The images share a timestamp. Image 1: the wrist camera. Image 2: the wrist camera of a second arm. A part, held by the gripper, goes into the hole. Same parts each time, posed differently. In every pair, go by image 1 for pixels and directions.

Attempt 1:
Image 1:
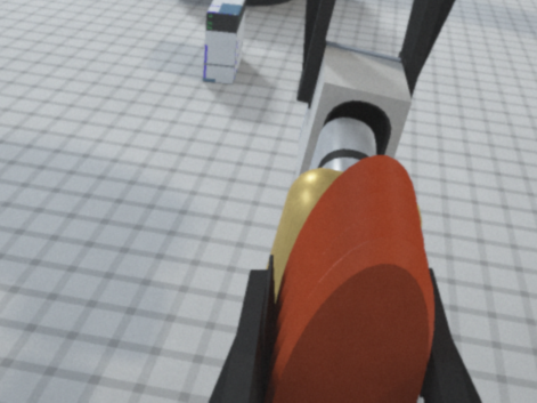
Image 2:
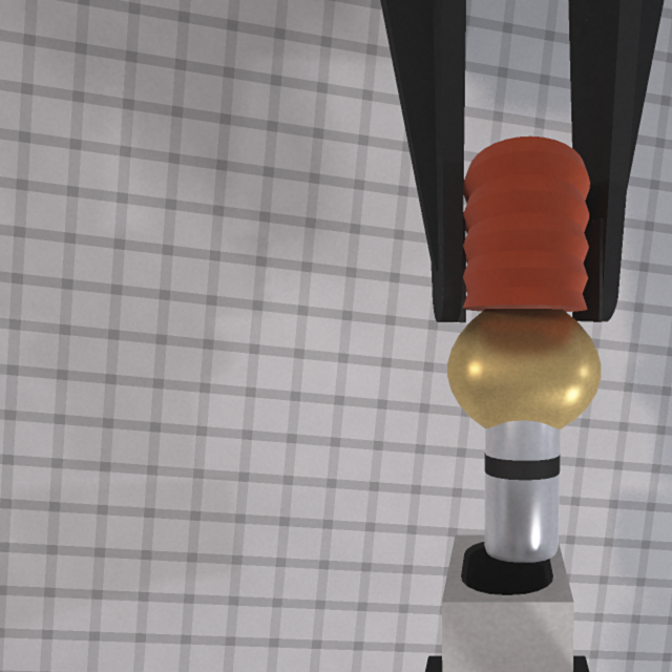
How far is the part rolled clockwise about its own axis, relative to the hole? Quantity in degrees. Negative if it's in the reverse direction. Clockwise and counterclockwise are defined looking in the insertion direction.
1
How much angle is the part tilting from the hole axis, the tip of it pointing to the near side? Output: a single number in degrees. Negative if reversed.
1
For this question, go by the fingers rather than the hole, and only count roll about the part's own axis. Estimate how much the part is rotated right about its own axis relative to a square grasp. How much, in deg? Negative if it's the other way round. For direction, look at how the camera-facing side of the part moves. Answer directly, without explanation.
16
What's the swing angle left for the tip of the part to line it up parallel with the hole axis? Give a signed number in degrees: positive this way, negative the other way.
1

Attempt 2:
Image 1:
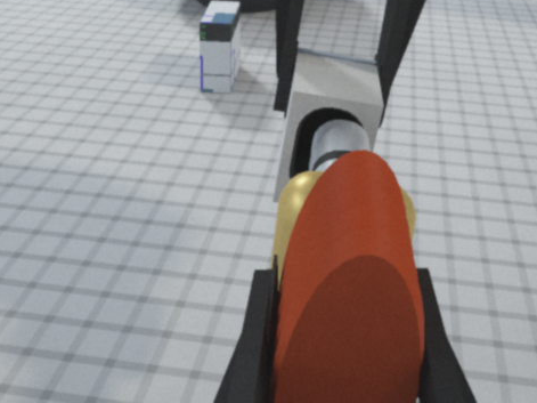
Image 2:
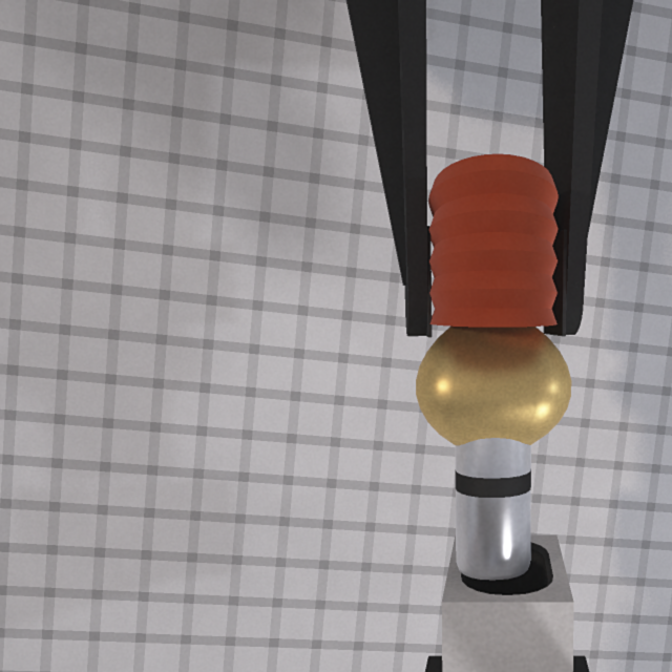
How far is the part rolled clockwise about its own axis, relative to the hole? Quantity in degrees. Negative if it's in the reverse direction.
-3
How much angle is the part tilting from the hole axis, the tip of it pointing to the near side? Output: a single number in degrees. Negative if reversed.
0
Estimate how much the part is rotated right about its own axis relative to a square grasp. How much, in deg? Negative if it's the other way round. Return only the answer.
8
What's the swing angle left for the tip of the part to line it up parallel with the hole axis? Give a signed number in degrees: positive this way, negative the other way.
0
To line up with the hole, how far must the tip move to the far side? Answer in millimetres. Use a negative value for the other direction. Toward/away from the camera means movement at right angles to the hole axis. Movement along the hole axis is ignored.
-0.2

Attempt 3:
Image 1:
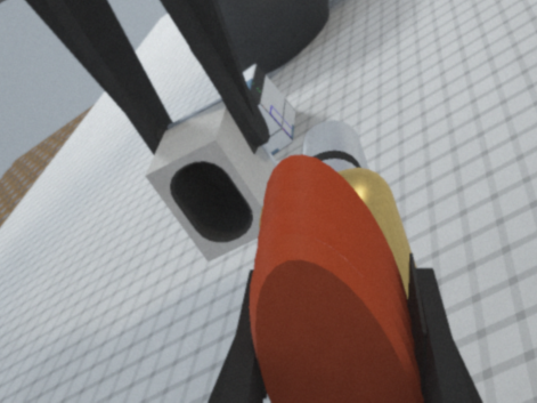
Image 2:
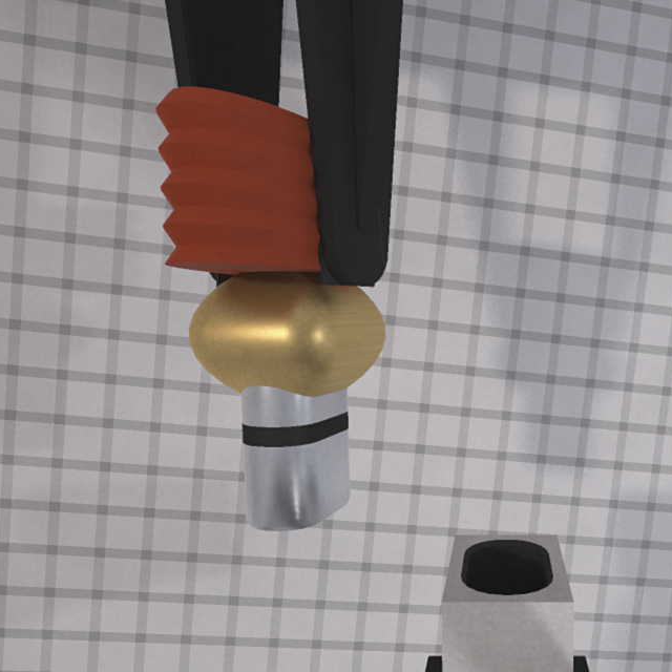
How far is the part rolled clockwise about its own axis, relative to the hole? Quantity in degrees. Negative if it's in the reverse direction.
12
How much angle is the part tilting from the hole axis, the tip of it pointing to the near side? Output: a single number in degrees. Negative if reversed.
0
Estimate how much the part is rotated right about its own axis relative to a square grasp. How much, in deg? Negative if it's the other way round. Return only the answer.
-16
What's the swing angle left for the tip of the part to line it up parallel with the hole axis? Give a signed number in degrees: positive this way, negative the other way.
0
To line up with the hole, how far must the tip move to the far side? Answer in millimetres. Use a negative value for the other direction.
21.4

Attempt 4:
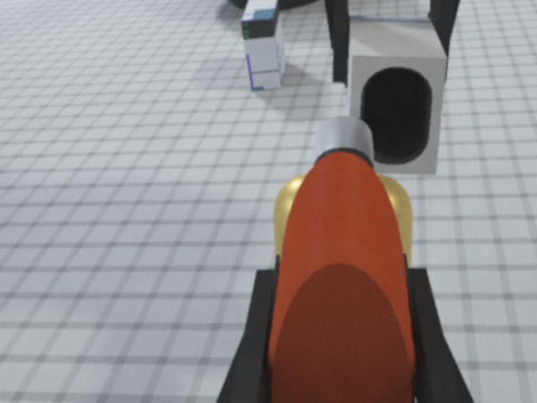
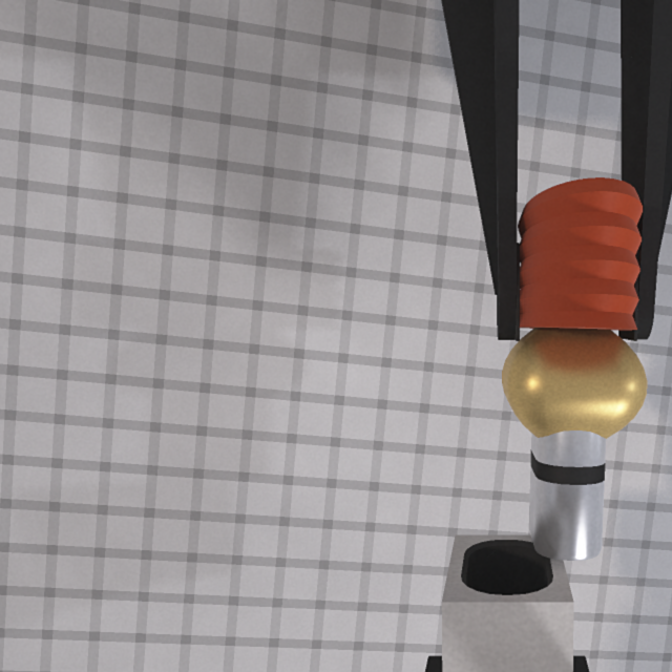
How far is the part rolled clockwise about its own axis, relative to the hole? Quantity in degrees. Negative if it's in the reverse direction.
-3
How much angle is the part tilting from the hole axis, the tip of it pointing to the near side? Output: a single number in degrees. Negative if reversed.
2
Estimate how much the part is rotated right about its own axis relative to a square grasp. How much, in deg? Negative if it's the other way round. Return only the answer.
0
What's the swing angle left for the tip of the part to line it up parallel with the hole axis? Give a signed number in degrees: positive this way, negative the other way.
2
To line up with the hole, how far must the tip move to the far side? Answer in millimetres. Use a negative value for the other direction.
-7.4

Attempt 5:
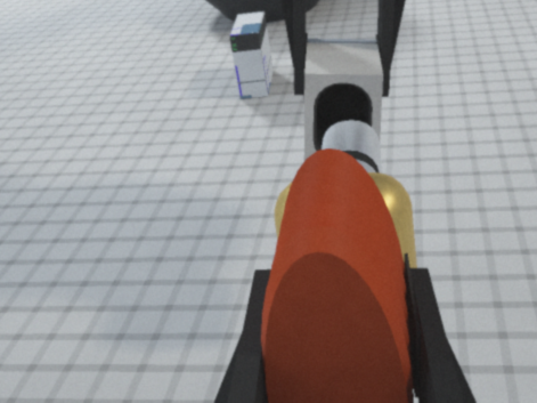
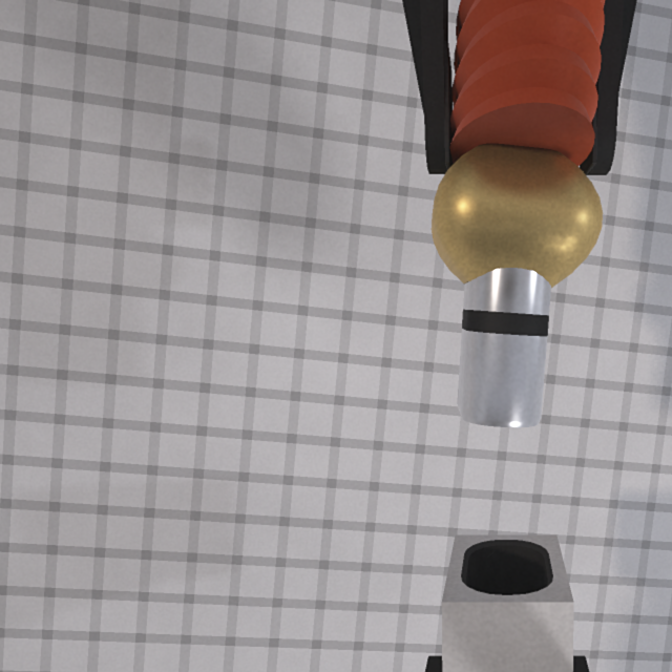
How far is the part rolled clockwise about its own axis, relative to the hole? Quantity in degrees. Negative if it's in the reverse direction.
-7
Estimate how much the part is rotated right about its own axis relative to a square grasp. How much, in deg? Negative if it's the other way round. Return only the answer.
-5
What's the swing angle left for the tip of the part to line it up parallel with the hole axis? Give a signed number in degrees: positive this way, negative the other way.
4
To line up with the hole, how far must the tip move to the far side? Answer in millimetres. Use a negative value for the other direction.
5.3

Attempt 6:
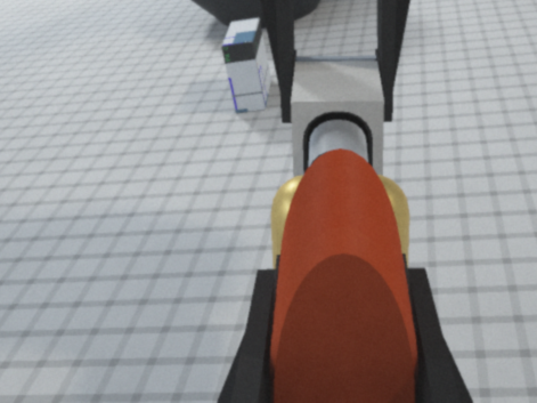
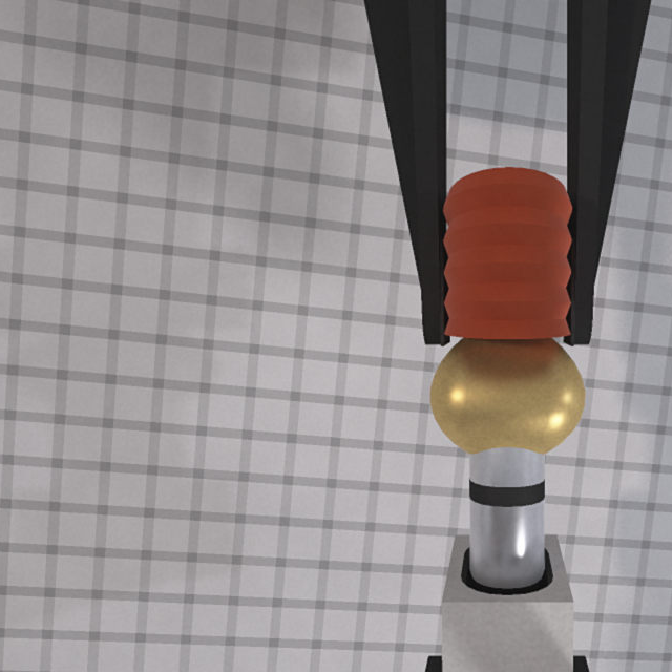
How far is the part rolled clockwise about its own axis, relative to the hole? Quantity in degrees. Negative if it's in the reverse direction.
0
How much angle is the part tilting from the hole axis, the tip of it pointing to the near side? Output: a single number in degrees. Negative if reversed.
0
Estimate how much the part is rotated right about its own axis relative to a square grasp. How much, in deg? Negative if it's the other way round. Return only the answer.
0
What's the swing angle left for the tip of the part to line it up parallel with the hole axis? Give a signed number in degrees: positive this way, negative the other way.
0
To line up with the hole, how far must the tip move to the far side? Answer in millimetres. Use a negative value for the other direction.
0.0
